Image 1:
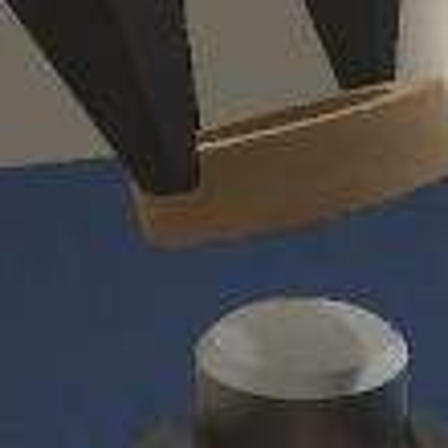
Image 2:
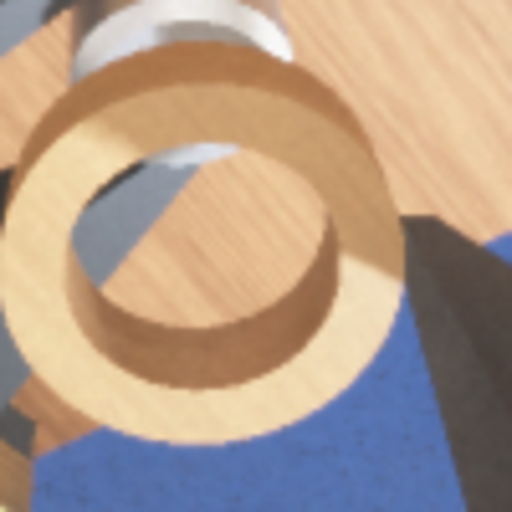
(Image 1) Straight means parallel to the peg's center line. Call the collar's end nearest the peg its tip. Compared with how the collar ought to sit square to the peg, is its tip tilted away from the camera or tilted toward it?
Toward it

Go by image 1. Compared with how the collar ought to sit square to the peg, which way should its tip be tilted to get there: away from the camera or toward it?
Away from the camera

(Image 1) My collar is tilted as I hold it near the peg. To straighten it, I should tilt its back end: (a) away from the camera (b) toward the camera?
b

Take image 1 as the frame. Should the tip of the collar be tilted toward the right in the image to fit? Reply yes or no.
no

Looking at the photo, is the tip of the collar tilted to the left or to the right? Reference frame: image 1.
To the right.

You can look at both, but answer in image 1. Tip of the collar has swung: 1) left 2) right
2
